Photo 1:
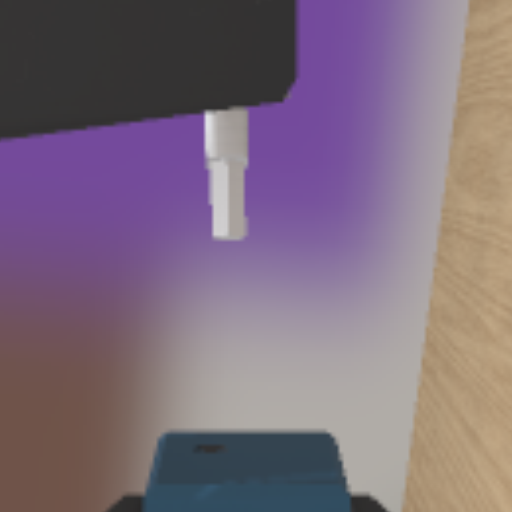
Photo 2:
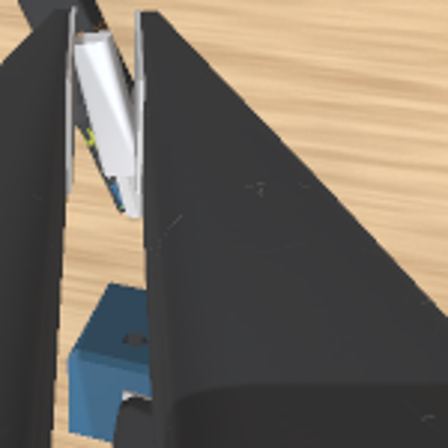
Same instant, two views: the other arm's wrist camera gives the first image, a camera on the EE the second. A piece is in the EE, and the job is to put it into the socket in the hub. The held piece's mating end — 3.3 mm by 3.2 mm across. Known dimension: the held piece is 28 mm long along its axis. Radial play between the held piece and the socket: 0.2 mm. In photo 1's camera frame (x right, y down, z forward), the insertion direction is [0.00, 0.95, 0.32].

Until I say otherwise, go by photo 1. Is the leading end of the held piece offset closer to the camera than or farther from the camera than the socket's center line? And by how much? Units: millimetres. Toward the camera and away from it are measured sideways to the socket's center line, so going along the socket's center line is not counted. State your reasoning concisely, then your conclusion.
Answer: Photo 1: tip at (229,237), socket at (210,448)
Photo 2: tip at (137,212), socket at (135,339)
Let g be the gap along the axis, d the offset away from photo 1's camera, and s the offset to the right in photo 1
s ≈ 2.0 mm
In photo 1 it looks 21.2 mm out along the axis: 0.97 g + 0.23 d = 21.2
In photo 2 it looks 0.0 mm across the axis (right is positive): -0.96 d + 0.26 s = 0.0
Solving: g = 21.7 mm, d = 0.5 mm
Answer: Farther, 0.5 mm

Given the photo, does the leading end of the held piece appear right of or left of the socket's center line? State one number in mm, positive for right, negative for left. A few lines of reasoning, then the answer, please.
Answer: Tip at (229,237), socket at (210,448)
Gap along the axis ≈ 21.7 mm
Pushed straight in, it lands at (229,447)
Its miss has a component of 18.9 px right
Scale that way ≈ 9.47 px/mm
Offset = 18.9 / 9.47 = 2.0 mm
Answer: 2.0

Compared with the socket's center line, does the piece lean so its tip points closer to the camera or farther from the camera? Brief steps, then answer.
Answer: If it were straight, the piece would be seen about 85° from end-on
It's seen about 99° from end-on
Its back end leans 99 - 85 = 14° farther from the camera, so its tip points closer to the camera
Answer: Closer

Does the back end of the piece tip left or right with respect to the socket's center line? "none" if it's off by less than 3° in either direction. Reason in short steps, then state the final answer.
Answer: Tip at (229,237)
10 mm back along its center line: (226,136)
If it were straight, that would be at (228,134)
The difference has a component of 1.9 px left
At about 10.02 px/mm, that's 1.9 / 10.02 = 0.2 mm
Its back end leans asin(0.2 / 10) = 1° that way, so its tip points right
Answer: none

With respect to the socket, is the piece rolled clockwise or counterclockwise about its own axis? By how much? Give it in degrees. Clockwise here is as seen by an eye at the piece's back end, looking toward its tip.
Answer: Hard to tell from this view: probably between 16° clockwise and 17° counterclockwise. A closer look or another angle would help.
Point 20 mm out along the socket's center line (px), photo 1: (209,255)
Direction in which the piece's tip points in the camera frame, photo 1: [0.02, 1.00, 0.07]
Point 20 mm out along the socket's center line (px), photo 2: (137,230)
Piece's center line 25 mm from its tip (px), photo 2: (96,58)
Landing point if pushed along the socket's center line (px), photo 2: (135,331)

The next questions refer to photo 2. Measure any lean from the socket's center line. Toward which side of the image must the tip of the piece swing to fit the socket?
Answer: Left

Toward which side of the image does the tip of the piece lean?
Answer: Right
